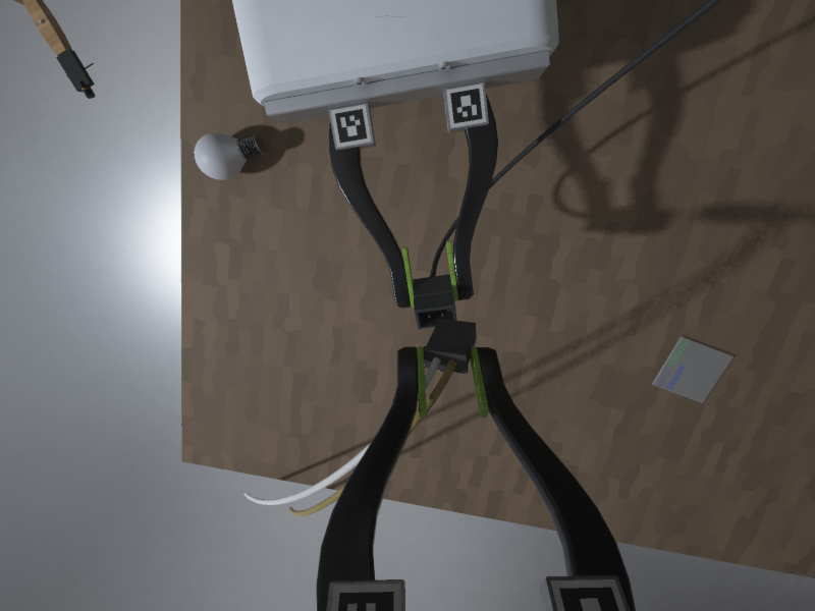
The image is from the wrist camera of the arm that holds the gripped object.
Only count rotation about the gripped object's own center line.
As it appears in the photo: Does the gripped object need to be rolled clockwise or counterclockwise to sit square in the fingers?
clockwise
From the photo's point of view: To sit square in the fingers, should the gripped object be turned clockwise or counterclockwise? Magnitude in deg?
8° clockwise
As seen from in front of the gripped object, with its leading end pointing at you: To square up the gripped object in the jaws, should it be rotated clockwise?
no
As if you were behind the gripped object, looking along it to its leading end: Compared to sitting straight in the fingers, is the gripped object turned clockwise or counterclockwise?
counterclockwise
